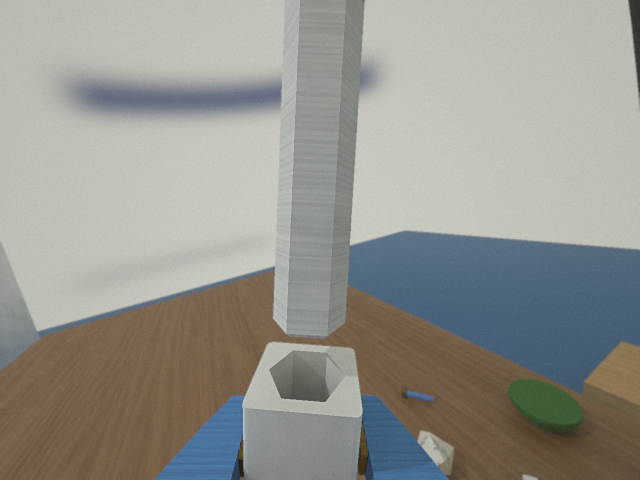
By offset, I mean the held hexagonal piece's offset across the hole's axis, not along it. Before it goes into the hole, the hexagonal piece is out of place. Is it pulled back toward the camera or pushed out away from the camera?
Pushed out
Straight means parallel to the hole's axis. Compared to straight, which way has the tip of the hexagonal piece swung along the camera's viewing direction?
Toward the camera
